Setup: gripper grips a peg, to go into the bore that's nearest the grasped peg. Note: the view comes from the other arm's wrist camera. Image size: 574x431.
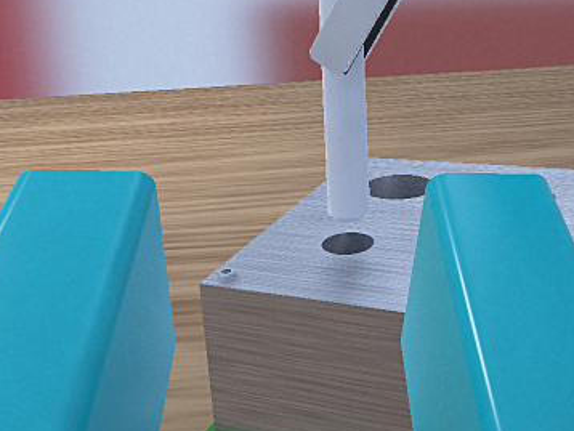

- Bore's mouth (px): (347, 243)
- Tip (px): (349, 218)
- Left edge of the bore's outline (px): (321, 245)
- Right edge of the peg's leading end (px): (363, 217)
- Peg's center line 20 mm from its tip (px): (346, 154)
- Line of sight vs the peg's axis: 72 degrees
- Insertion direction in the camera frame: [0.05, 0.98, 0.19]
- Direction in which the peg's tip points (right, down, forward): [0.04, 0.99, 0.11]
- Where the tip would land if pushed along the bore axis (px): (350, 243)

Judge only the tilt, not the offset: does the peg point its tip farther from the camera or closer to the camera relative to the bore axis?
Closer

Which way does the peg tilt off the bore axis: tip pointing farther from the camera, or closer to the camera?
Closer
